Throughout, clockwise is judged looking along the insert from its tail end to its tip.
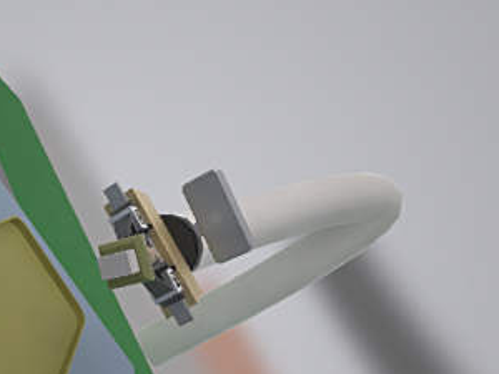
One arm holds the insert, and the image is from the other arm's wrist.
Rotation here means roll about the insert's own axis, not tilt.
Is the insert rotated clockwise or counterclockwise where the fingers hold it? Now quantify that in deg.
counterclockwise, 16°
